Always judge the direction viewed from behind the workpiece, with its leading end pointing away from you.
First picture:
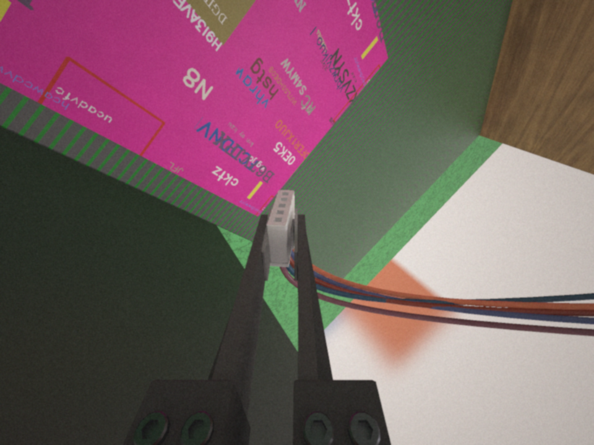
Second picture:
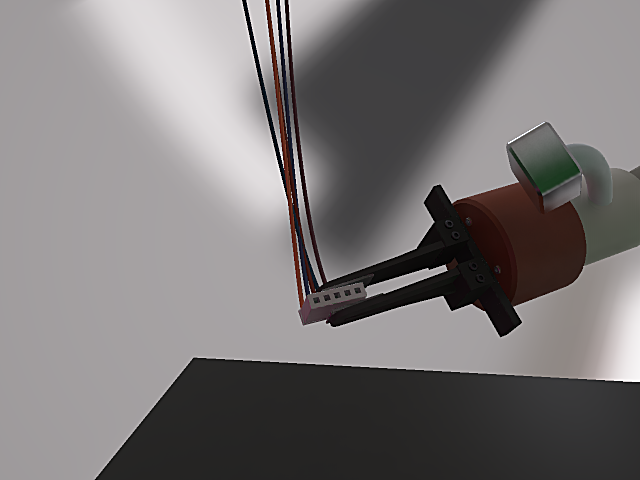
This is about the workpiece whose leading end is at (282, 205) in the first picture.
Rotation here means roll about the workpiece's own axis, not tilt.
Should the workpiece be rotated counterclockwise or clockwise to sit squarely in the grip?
clockwise
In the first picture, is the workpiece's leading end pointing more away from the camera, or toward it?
toward
